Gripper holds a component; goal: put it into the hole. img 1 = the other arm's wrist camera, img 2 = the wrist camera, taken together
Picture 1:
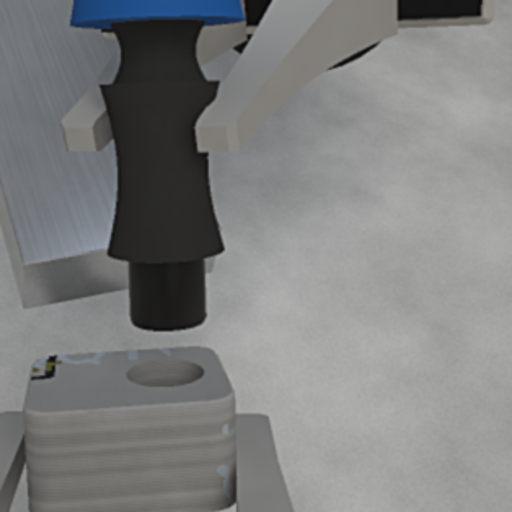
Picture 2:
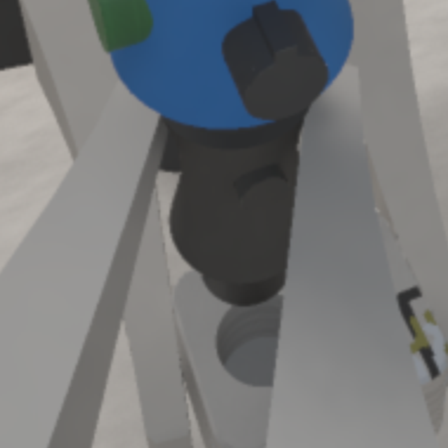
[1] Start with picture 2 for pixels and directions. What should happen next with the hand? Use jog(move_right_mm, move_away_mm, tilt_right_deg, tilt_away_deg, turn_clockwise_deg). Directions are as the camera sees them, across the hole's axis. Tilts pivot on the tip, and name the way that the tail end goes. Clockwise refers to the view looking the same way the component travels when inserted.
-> jog(1.9, -5.0, 0, 1, 0)
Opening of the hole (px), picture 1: (165, 372)
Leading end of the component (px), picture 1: (168, 321)
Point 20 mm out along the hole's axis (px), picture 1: (161, 265)
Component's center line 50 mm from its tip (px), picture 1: (157, 29)
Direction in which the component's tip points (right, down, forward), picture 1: [0.03, 0.99, 0.12]
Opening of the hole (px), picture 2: (264, 338)
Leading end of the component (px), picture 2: (246, 264)
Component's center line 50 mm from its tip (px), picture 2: (232, 32)
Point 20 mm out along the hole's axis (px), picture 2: (259, 260)
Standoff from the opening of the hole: 11 mm
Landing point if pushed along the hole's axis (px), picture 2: (249, 307)
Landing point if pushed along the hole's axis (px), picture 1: (170, 383)
